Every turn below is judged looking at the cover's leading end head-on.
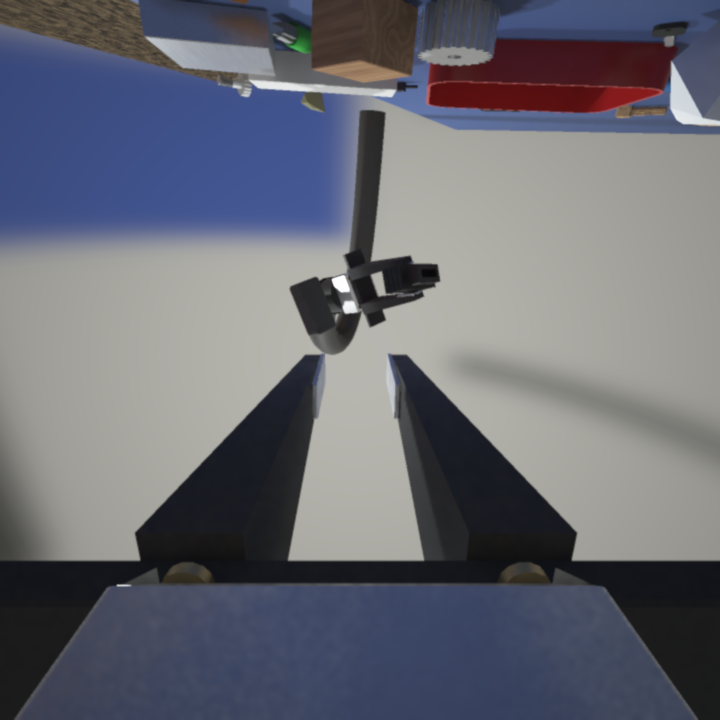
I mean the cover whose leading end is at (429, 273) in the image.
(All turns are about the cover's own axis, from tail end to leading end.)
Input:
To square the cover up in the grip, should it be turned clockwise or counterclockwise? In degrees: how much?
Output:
15 degrees counterclockwise
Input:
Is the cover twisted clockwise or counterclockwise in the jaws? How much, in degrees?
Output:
15 degrees clockwise
